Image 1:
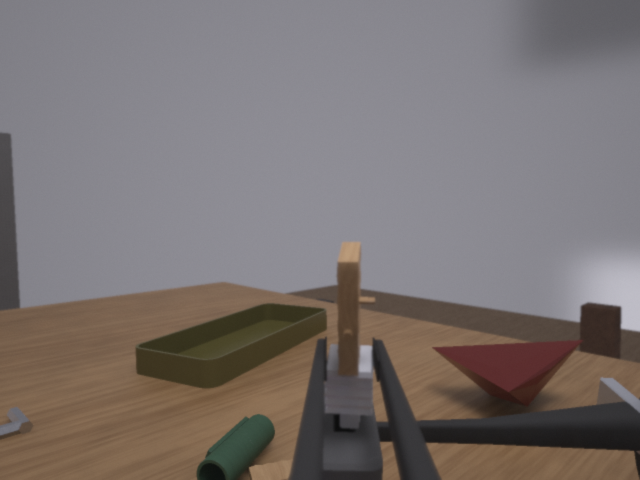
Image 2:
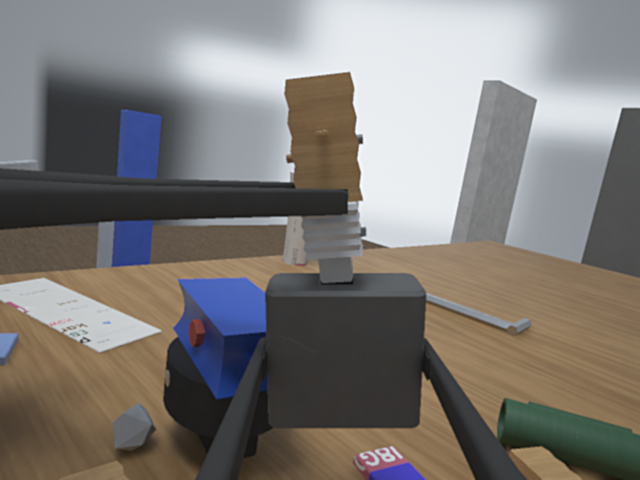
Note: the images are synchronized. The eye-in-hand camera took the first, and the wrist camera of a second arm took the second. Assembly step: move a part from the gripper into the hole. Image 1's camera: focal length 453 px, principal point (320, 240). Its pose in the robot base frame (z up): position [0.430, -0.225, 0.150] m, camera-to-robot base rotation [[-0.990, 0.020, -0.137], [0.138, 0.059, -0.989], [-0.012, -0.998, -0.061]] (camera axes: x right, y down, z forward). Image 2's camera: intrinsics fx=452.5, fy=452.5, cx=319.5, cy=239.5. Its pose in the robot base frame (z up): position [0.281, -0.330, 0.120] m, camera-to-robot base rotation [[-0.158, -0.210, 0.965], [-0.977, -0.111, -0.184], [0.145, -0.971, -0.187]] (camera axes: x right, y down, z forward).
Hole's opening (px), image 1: (344, 421)
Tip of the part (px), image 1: (350, 419)
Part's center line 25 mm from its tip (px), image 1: (350, 348)
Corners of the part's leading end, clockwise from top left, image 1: (343, 410), (359, 411), (357, 428), (341, 427)
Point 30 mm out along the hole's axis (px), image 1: (346, 331)
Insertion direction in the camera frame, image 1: [-0.01, 0.98, 0.21]
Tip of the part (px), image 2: (337, 279)
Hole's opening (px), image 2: (336, 280)
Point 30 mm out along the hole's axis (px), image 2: (337, 176)
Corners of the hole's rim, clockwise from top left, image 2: (320, 277), (352, 277), (353, 283), (320, 283)
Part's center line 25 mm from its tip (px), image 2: (329, 191)
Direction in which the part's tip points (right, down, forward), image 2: [0.10, 0.98, 0.18]
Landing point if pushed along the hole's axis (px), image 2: (337, 282)
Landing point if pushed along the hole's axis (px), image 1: (350, 421)

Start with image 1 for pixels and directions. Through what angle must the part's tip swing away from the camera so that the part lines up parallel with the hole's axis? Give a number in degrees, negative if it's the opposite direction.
-6

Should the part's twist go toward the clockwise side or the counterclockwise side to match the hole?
counterclockwise

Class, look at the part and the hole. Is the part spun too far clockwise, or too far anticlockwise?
clockwise
